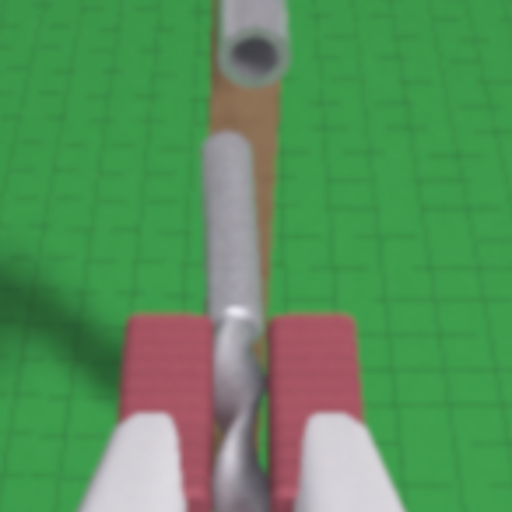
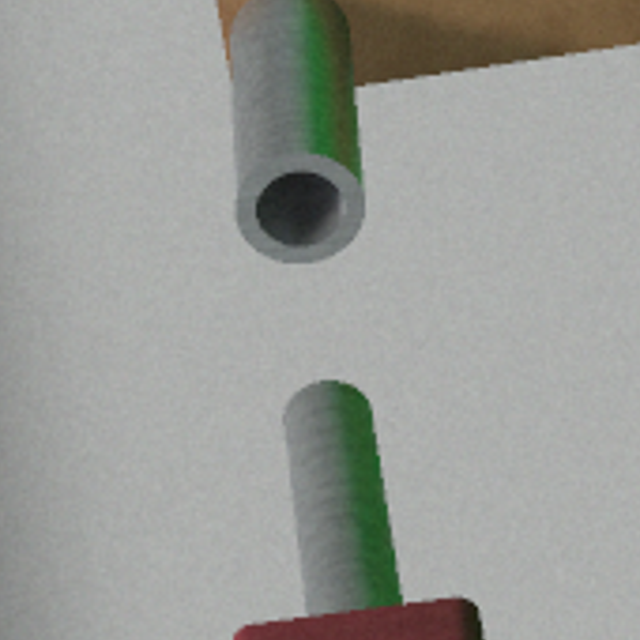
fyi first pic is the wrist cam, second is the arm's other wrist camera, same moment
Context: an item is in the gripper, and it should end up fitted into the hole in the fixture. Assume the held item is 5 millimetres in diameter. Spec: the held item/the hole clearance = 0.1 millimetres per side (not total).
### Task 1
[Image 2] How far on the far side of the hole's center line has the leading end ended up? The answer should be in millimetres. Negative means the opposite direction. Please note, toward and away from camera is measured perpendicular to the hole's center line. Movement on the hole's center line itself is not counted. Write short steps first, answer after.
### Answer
Image 2: leading end at [326, 412], hole at [300, 209]
Image 1: leading end at [225, 148], hole at [254, 57]
Let g be the gap along the axis, d the offset away from image 2's camera, and s the offset to the right in image 2
s ≈ 0.8 mm
In image 2 it looks 11.3 mm out along the axis: 0.54 g + 0.84 d = 11.3
In image 1 it looks -3.2 mm across the axis (right is positive): -0.99 d - 0.16 s = -3.2
Solving: g = 16.1 mm, d = 3.1 mm
=> 3.1
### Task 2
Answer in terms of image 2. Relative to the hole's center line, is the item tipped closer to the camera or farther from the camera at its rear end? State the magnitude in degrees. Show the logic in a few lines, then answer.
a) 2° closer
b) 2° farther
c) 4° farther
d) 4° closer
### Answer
If it were straight, the item would be seen about 37° from end-on
It's seen about 35° from end-on
Its rear end leans 37 - 35 = 2° closer to the camera, so its leading end points farther from the camera
=> a
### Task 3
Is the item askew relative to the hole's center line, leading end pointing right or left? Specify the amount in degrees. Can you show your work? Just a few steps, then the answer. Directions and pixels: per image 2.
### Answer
Leading end at [326, 412]
10 mm back along its center line: [342, 519]
If it were straight, that would be at [334, 524]
The difference has a component of 8.3 px right
At about 18.71 px/mm, that's 8.3 / 18.71 = 0.4 mm
Its rear end leans asin(0.4 / 10) = 2° that way, so its leading end points left
=> Left, 2°
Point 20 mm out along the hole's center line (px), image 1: [259, 168]
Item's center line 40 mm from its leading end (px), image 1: [241, 457]
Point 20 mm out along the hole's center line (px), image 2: [311, 411]
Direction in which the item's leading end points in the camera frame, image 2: [-0.04, -0.65, 0.76]
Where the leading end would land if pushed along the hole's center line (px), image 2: [316, 252]
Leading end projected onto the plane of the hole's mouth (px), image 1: [224, 61]
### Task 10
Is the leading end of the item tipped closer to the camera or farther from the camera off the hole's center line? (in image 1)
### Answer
Closer
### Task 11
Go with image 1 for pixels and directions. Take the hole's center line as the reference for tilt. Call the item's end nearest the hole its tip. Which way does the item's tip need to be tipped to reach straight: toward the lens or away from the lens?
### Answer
Away from the lens, by 3°.
